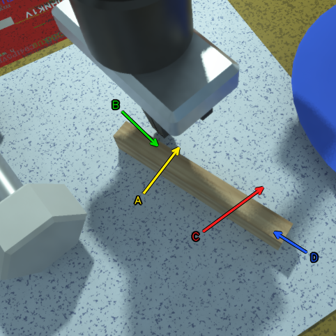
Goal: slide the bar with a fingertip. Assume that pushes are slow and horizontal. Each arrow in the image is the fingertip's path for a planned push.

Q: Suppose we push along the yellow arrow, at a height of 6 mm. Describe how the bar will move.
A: It slides, and turns clockwise by about 25° (seen from above).
